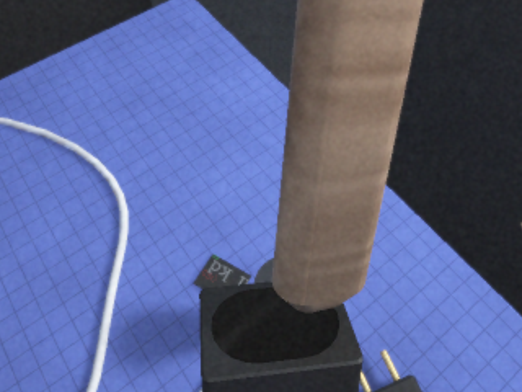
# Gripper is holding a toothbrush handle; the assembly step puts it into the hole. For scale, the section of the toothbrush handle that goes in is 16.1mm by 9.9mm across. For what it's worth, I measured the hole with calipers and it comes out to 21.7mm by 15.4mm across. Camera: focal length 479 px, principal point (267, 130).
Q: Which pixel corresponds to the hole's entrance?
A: (275, 321)
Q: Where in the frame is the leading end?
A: (316, 296)
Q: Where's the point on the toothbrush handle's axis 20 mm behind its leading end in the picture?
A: (330, 198)
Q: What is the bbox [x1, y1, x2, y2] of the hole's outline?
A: [211, 285, 338, 363]
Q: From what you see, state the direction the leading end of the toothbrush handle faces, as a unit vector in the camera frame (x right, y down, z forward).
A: [-0.07, 0.90, 0.44]
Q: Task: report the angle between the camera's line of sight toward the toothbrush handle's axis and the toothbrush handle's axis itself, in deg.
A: 46
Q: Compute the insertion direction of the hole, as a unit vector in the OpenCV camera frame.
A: [-0.01, 0.90, 0.44]
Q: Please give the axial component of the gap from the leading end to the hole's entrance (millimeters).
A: 3.6
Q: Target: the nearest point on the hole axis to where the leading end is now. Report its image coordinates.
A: (275, 305)
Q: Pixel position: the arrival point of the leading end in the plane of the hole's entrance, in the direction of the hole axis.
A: (315, 312)
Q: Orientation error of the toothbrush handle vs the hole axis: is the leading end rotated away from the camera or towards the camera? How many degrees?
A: 1 degree towards
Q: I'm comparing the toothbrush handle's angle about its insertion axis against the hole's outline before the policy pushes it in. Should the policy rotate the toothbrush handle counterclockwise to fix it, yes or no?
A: No.
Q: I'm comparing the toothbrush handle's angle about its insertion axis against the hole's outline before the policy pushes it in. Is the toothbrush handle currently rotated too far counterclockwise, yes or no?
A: Yes.
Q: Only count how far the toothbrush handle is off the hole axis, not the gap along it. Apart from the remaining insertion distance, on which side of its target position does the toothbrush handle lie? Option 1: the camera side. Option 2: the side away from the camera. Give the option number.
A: 2
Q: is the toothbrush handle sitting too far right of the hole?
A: yes
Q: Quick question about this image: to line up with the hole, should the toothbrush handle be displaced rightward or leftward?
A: It should be displaced leftward.
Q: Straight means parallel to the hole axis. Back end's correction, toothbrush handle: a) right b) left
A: b
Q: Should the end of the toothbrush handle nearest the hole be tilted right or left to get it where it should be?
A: right
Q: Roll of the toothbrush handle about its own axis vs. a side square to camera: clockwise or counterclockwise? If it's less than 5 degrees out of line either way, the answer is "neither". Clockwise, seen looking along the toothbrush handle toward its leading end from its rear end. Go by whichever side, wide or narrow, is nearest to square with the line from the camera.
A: counterclockwise
